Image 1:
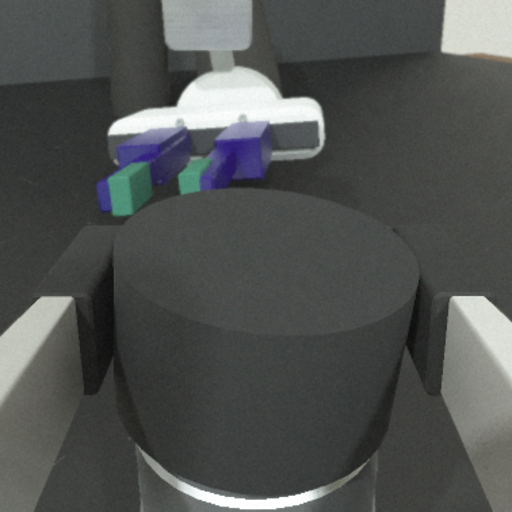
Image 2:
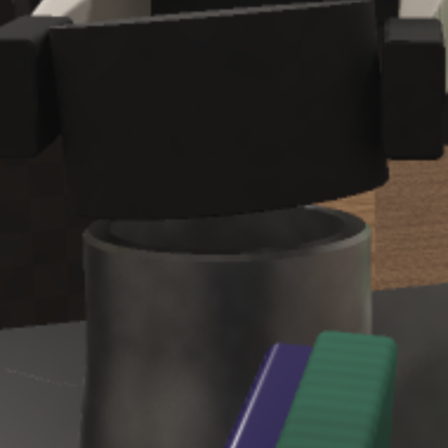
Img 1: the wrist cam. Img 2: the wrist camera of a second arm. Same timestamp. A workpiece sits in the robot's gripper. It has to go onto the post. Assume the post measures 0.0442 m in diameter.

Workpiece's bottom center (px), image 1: (253, 382)
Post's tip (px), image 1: (256, 404)
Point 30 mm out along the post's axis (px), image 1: (255, 255)
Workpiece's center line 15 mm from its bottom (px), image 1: (260, 310)
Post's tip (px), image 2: (228, 225)
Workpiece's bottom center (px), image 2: (231, 193)
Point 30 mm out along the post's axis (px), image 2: (224, 29)
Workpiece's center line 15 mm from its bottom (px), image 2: (221, 95)
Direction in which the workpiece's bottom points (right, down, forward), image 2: [0.08, 0.98, 0.17]
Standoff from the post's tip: 0.5 cm
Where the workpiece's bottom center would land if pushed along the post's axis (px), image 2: (232, 225)
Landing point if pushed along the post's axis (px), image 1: (253, 404)
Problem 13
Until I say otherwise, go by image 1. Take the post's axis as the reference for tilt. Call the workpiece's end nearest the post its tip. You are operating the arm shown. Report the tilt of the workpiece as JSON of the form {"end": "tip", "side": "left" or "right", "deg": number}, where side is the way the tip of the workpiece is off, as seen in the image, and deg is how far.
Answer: {"end": "tip", "side": "left", "deg": 5.1}
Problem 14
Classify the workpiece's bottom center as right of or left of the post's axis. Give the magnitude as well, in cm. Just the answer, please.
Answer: 0.1 cm left
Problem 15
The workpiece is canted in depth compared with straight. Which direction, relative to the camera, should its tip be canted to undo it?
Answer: Toward the camera
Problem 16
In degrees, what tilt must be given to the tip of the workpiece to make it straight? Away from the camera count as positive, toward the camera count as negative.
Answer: -2.5°
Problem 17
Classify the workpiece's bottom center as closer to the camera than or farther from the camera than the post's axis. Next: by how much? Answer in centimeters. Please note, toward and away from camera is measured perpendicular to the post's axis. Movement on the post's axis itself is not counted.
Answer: 0.0 cm
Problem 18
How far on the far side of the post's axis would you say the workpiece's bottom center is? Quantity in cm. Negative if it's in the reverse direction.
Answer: 0.0
